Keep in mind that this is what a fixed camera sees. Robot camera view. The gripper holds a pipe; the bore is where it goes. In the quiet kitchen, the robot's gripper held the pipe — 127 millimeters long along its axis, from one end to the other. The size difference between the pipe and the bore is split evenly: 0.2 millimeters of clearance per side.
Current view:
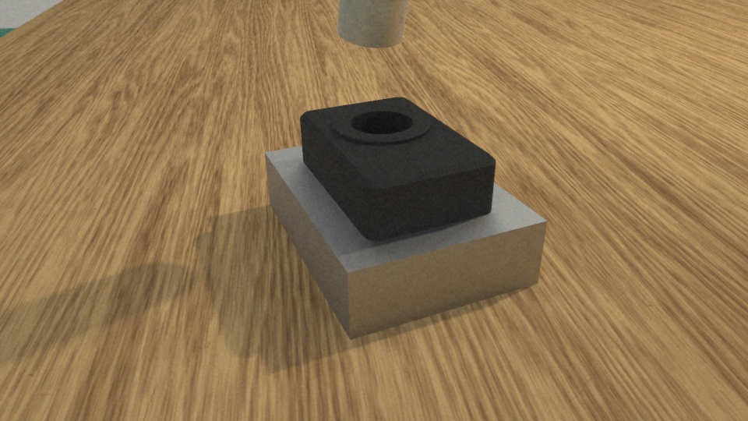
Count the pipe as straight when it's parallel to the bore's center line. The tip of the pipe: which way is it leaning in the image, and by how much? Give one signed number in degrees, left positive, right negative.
7°
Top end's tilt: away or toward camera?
toward
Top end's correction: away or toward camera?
away
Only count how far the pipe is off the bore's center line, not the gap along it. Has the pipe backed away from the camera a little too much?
Yes
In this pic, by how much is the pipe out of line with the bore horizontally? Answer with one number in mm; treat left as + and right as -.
+4 mm
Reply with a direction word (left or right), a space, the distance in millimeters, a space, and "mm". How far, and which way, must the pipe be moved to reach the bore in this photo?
right 4 mm
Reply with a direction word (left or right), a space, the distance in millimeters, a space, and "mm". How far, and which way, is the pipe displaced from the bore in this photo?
left 4 mm
